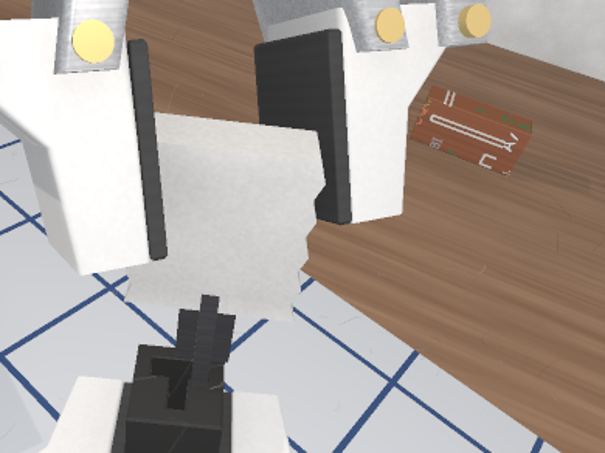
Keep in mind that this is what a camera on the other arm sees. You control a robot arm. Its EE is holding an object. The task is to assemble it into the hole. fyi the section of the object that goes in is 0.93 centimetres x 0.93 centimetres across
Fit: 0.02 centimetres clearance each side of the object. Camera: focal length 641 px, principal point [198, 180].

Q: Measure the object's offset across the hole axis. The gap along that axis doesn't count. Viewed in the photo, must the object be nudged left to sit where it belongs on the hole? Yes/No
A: Yes

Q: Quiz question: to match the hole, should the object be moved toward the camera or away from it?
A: Toward it

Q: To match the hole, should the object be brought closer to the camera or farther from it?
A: Closer

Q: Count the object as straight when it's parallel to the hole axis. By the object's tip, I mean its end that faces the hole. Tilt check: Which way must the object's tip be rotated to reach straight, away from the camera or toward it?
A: The tip must be rotated 4° away from the camera.

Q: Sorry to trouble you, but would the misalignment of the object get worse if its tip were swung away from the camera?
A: No

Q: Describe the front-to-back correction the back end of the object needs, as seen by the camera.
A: Leaning toward the camera
